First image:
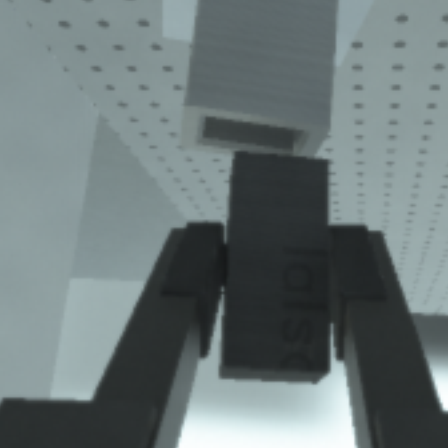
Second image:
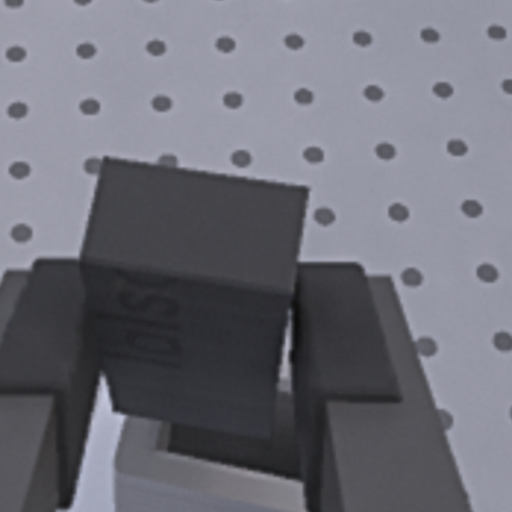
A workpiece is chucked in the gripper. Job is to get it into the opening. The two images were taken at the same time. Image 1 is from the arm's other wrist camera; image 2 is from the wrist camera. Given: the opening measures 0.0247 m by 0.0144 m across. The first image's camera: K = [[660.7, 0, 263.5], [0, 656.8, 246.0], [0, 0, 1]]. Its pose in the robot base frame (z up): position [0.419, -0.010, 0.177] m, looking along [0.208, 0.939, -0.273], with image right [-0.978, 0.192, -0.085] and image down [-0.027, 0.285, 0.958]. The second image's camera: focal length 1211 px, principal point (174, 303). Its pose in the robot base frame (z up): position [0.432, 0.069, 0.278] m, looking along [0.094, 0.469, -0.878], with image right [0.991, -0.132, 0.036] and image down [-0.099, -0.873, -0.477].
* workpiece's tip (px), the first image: (277, 166)
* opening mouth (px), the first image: (251, 138)
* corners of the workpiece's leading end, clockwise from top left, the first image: (235, 150), (326, 158), (316, 181), (231, 173)
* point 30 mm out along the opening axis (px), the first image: (240, 249)
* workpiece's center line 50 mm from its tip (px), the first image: (273, 358)
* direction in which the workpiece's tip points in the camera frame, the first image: [0.03, -0.93, 0.36]
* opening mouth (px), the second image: (242, 420)
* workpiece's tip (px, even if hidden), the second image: (198, 385)
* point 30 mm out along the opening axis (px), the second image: (262, 332)
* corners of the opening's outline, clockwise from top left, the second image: (175, 363), (328, 396), (313, 481), (154, 445)
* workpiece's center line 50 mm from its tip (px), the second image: (195, 238)
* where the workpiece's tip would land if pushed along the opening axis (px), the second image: (196, 401)
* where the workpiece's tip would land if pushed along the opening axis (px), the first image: (279, 144)
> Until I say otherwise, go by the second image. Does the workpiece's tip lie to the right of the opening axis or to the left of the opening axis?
left
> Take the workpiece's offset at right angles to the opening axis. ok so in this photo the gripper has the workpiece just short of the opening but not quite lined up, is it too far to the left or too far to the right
too far to the left
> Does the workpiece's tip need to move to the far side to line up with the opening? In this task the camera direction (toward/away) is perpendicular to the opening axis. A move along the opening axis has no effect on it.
no
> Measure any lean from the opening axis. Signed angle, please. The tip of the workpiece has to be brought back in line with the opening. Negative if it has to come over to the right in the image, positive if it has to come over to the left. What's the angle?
2.5°
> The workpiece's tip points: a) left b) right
b
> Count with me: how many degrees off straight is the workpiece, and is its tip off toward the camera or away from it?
5.8 degrees, away from the camera.
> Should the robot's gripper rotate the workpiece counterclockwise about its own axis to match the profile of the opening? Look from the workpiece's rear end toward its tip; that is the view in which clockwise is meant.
no
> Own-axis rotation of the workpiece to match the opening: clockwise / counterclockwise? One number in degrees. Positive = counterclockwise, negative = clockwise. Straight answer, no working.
-2.2
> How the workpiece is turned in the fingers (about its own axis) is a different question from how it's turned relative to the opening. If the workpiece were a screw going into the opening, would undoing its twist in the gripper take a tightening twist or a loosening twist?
It would take a loosening twist of 8.8 degrees.
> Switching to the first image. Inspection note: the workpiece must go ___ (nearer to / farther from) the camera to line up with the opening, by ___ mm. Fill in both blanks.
Nearer to, 2.4 mm
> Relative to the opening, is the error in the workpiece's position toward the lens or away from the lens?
Away from the lens
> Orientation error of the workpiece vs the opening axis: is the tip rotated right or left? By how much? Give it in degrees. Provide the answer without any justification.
left, 2.9 deg
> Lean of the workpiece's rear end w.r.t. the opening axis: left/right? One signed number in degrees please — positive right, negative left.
2.9
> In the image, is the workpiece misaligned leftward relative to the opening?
No
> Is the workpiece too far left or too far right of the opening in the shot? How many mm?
Right, 7.4 mm
